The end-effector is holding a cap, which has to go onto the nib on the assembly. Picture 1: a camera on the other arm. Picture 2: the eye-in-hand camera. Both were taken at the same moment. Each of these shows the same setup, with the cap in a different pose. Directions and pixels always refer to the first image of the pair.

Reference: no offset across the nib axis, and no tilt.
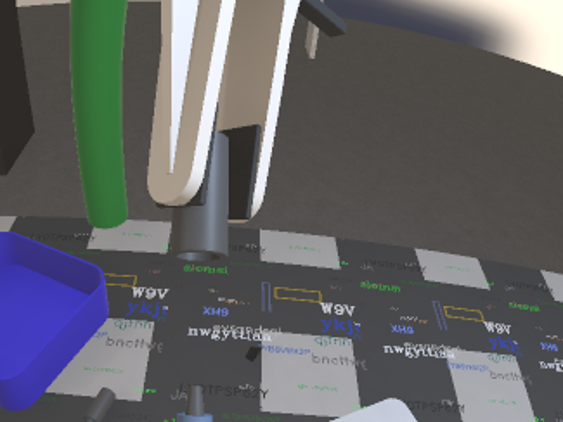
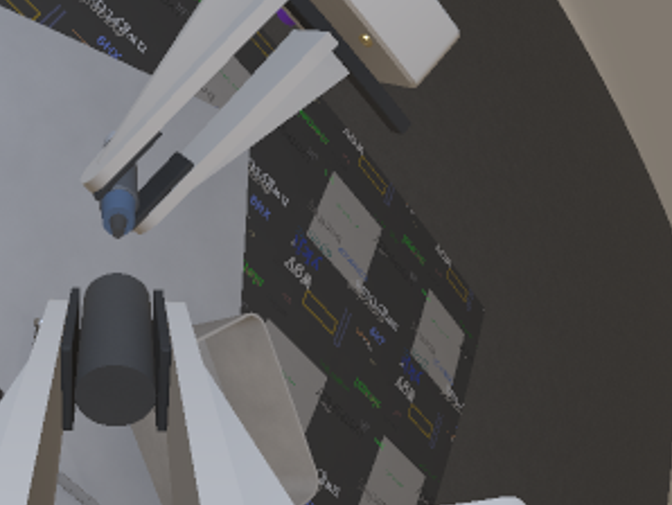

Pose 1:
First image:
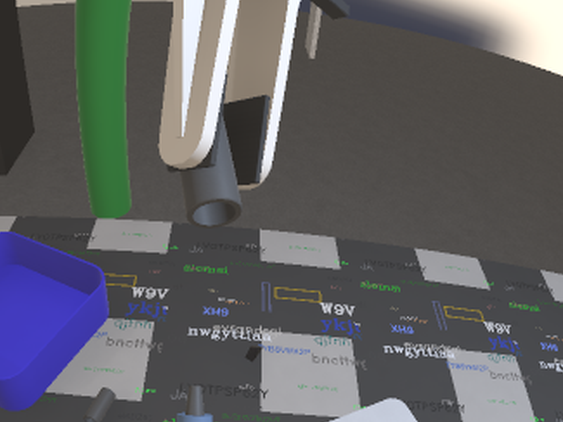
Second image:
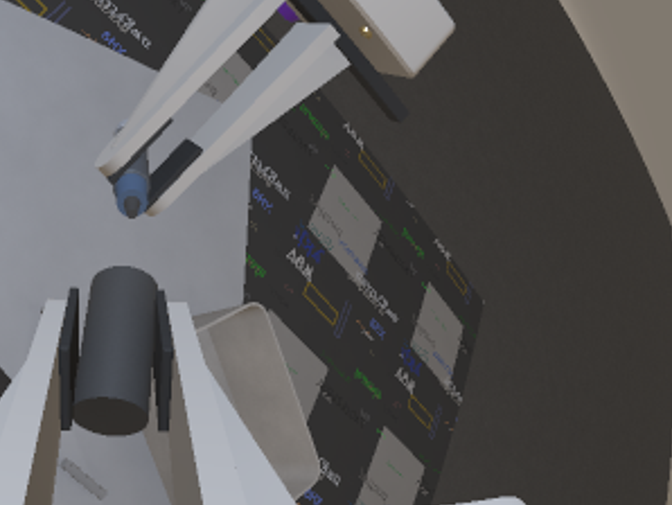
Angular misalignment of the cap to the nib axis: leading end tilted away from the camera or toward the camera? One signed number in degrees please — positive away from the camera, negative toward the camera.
-16.1
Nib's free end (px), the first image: [195, 386]

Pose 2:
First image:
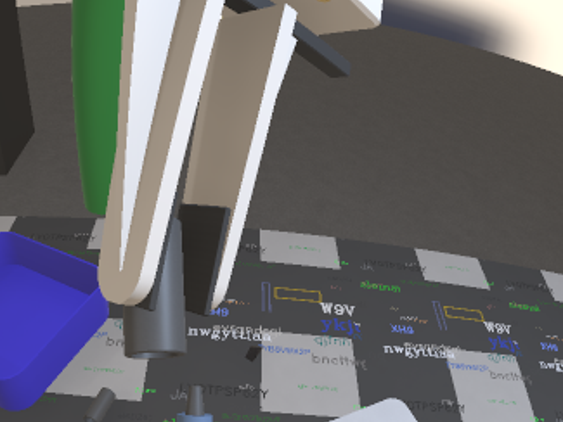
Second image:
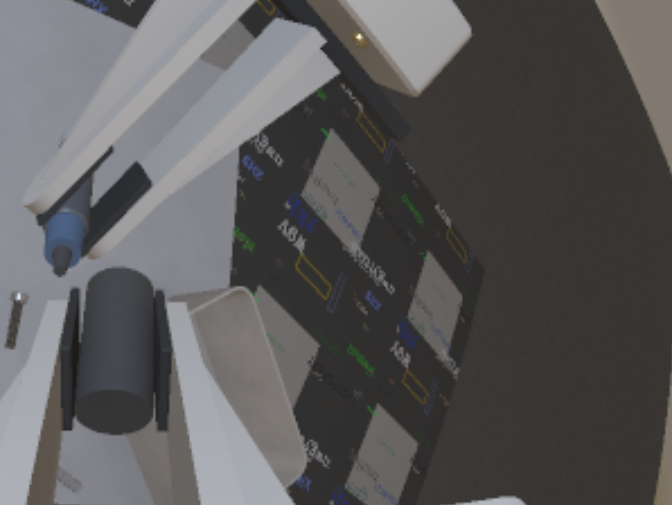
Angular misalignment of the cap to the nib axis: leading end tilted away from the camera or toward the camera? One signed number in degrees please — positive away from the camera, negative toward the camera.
-6.8
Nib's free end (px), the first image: [195, 386]

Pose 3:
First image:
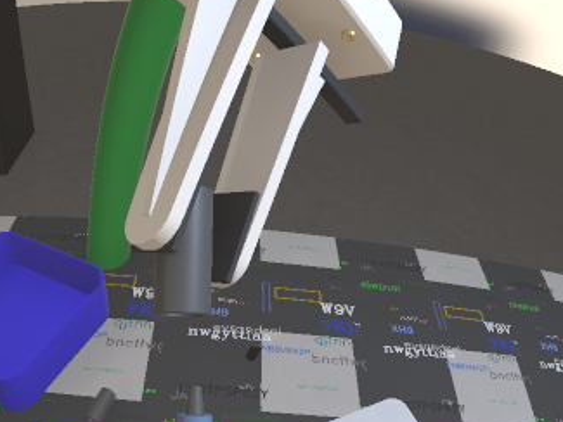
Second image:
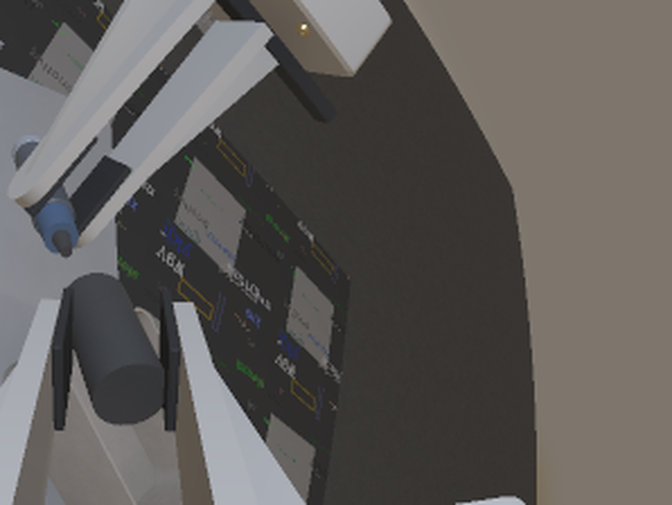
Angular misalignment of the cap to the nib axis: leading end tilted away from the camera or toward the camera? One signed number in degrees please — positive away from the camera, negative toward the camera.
0.0
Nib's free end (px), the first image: [195, 386]
